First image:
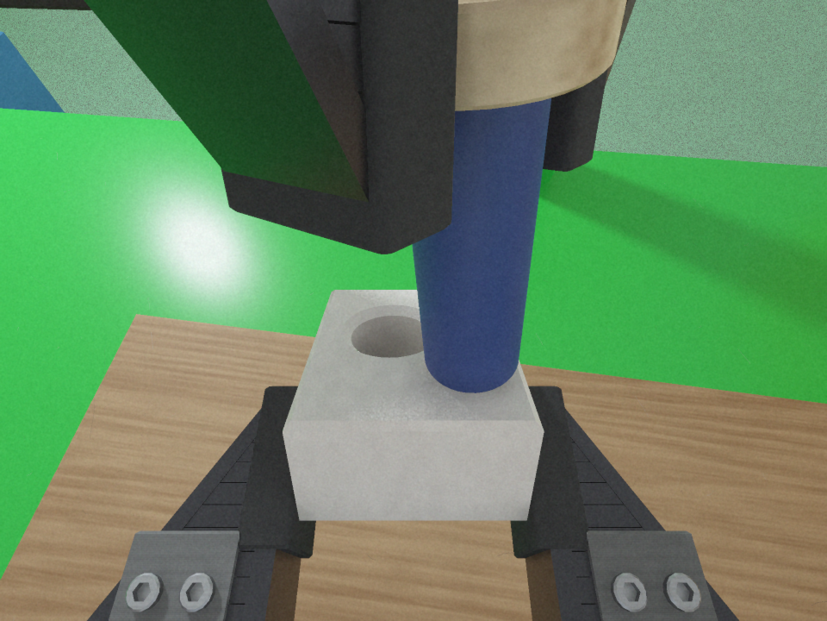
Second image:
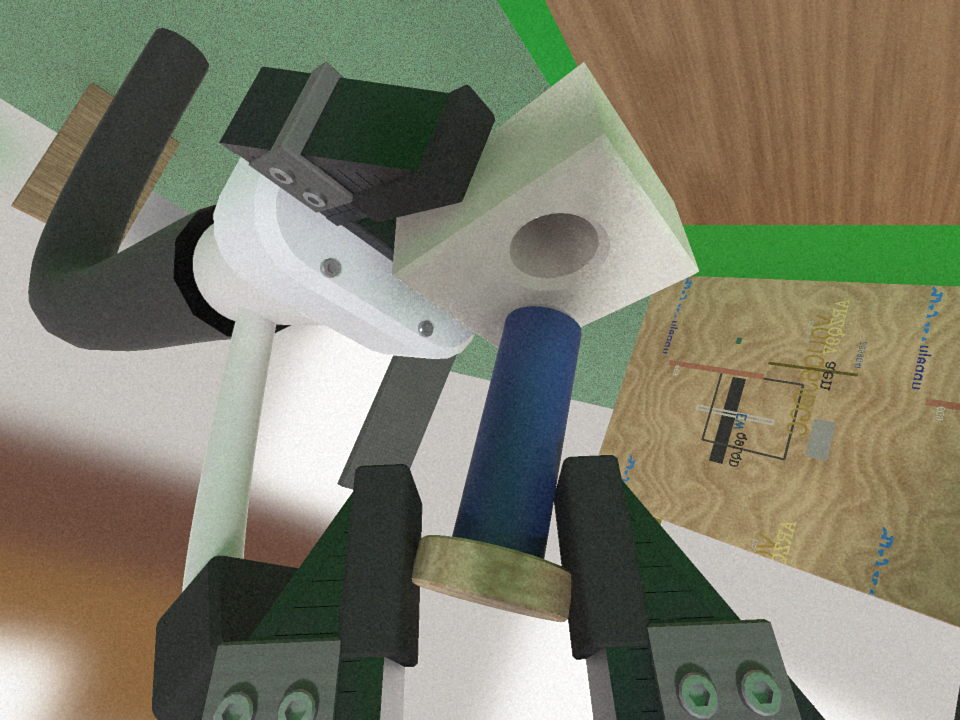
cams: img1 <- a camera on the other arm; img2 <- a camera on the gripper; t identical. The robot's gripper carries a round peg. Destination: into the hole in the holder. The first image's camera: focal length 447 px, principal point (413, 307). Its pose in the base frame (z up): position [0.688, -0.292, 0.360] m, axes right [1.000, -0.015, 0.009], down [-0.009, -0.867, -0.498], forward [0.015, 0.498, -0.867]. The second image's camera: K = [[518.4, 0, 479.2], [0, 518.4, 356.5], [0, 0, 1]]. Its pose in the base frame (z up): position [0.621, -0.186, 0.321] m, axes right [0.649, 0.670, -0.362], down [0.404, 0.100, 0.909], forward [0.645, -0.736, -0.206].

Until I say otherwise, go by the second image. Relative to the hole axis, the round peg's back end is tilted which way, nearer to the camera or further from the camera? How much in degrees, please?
further, 2.9°
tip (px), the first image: (471, 353)
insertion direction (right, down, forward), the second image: [-0.04, -0.83, 0.56]
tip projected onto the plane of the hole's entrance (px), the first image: (470, 366)
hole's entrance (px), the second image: (554, 254)
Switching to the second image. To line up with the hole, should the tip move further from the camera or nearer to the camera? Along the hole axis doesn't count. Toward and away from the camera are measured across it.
nearer
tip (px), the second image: (542, 328)
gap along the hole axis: 2.7 mm
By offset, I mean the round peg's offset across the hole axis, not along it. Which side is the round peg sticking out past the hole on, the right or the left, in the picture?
left
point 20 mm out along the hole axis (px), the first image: (389, 235)
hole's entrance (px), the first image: (391, 328)
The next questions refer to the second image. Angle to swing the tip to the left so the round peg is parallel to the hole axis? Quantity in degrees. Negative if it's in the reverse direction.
16.1
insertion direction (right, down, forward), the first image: [0.00, 0.87, 0.49]
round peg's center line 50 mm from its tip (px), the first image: (472, 30)
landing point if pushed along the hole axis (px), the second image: (541, 318)
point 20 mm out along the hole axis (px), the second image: (568, 341)
